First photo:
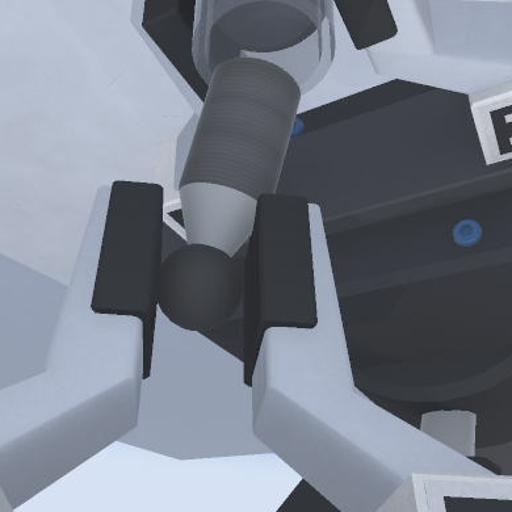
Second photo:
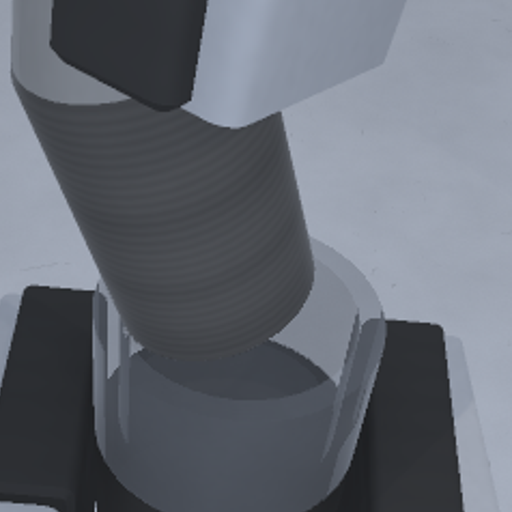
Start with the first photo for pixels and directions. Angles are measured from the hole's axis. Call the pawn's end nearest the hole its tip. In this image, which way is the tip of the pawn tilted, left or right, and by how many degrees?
Right, 14 degrees

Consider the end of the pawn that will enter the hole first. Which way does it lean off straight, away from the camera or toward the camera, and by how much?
Toward the camera, 13°

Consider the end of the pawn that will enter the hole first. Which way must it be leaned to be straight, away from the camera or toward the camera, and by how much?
Away from the camera, 13°

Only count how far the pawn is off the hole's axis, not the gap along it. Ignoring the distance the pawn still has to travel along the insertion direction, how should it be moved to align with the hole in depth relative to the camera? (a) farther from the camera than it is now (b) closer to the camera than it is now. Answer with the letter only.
b

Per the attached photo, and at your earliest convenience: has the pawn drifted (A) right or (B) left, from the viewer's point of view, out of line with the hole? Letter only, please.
B

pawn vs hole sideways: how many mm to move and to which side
0.7 mm, right
